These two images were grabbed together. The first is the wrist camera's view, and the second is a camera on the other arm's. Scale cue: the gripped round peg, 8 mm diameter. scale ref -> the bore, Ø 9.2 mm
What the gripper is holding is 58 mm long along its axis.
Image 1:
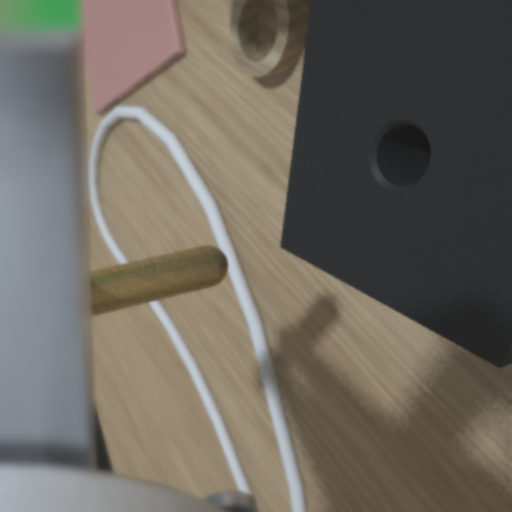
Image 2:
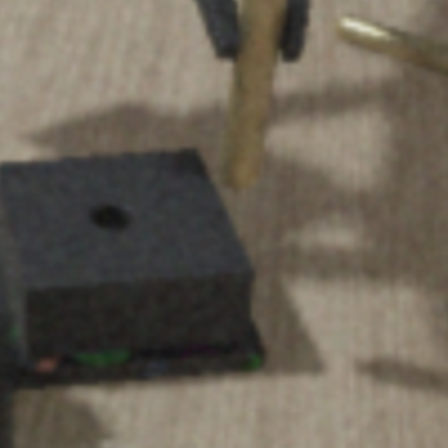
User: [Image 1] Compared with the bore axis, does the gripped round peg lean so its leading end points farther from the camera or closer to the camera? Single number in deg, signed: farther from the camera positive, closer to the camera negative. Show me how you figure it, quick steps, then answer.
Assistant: Leading end at (225,262)
20 mm back along its center line: (126,285)
If it were straight, that would be at (130,291)
The difference has a component of 2.8 px farther from the camera
At about 2.05 px/mm, that's 2.8 / 2.05 = 1.4 mm
Its back end leans asin(1.4 / 20) = 4° that way, so its leading end points closer to the camera
=> -4
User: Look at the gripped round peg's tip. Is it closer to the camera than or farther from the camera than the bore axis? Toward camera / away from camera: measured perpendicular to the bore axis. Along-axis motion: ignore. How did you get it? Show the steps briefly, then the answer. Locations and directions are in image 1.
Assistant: Image 1: leading end at (225,262), bore at (398,156)
Image 2: leading end at (236,185), bore at (113,216)
Let g be the gap along the axis, d the offset away from image 1's camera, and s the offset downward in image 1
s ≈ 8.6 mm
In image 1 it looks 29.8 mm out along the axis: 0.66 g + 0.75 d - 0.05 s = 29.8
In image 2 it looks 7.6 mm out along the axis: 0.81 g - 0.41 d + 0.41 s = 7.6
Solving: g = 17.6 mm, d = 24.8 mm
=> farther
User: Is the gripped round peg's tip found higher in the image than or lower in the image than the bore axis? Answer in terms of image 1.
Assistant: lower
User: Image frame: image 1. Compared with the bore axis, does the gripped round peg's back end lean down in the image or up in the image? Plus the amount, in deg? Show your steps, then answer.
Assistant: Leading end at (225,262)
20 mm back along its center line: (126,285)
If it were straight, that would be at (130,291)
The difference has a component of 6.7 px up in the image
At about 5.54 px/mm, that's 6.7 / 5.54 = 1.2 mm
Its back end leans asin(1.2 / 20) = 3° that way, so its leading end points down in the image
=> up, 3°
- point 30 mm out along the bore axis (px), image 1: (229,203)
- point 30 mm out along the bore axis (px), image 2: (120,94)
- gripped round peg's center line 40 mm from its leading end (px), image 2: (261,12)
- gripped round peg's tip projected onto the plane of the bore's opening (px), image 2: (228,256)
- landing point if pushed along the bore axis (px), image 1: (300,238)
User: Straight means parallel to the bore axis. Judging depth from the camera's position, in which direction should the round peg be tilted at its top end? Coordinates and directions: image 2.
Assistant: Away from the camera's position
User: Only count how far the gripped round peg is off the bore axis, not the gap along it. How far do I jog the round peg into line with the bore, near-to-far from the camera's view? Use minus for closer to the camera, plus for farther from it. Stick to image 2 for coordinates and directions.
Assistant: +10.3 mm
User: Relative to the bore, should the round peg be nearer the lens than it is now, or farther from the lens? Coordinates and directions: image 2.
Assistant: Farther
